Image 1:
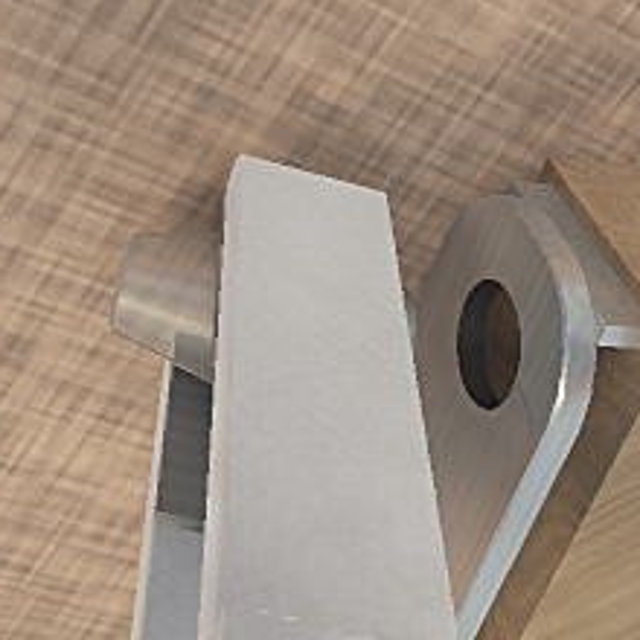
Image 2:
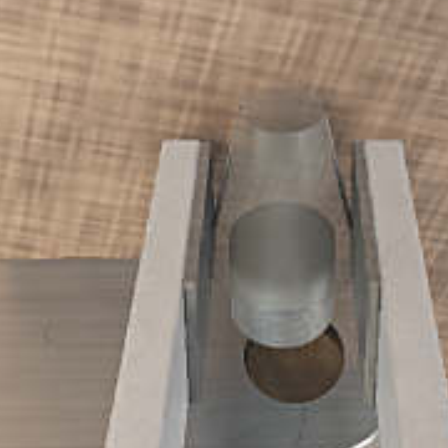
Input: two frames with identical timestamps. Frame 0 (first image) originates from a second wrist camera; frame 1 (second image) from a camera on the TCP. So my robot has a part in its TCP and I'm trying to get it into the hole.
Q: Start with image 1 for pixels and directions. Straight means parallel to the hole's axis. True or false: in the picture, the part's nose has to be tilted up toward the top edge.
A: True
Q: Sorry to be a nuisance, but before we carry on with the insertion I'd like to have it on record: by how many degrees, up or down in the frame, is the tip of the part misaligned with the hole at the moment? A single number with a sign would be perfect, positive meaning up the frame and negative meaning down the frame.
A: -9°
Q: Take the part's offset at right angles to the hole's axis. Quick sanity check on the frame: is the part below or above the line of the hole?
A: Below
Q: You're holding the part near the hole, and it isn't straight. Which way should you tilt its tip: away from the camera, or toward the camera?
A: away
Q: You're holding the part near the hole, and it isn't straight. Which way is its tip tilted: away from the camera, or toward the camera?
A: toward
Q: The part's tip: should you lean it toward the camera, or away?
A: away
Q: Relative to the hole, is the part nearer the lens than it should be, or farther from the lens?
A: Farther
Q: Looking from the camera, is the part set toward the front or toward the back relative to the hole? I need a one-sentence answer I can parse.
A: It is set toward the back.
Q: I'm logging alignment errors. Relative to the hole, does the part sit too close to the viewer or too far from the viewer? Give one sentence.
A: It sits too far from the viewer.
